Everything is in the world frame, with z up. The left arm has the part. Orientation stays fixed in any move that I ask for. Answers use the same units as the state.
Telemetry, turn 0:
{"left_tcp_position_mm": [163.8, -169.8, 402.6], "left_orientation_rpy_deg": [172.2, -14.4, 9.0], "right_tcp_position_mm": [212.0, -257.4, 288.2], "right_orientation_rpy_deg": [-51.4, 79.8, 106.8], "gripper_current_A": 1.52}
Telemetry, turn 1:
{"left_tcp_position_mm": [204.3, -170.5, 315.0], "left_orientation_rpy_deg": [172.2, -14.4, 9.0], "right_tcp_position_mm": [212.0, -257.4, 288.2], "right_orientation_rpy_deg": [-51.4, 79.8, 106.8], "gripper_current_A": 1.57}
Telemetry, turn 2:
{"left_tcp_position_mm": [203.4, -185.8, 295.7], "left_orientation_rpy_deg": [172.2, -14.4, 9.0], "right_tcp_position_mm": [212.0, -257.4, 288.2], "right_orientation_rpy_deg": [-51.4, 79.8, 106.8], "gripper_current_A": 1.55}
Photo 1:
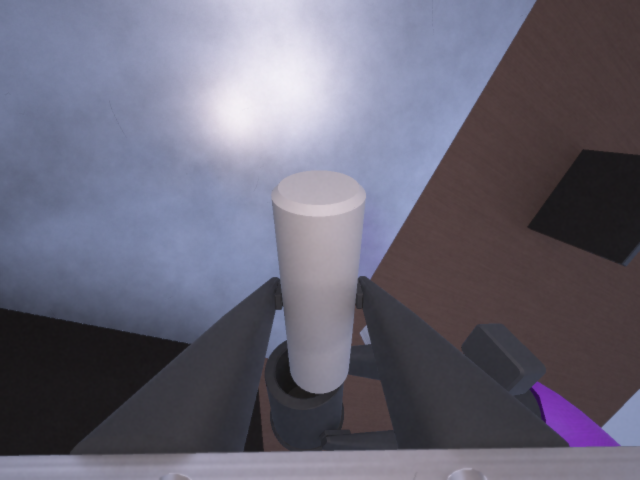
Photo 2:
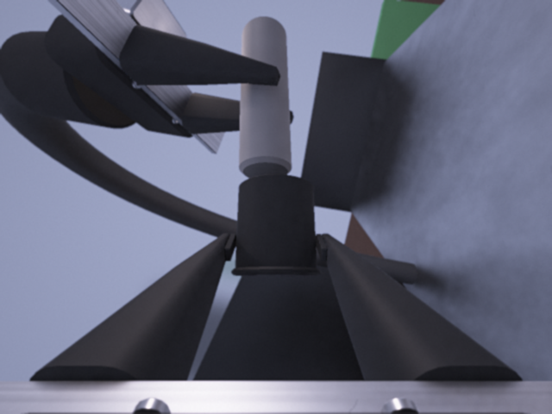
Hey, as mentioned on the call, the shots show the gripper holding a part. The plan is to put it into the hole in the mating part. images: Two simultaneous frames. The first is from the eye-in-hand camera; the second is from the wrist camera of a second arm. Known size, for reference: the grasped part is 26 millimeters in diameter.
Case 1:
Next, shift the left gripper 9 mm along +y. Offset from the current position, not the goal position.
[0.0, 9.0, 0.0]
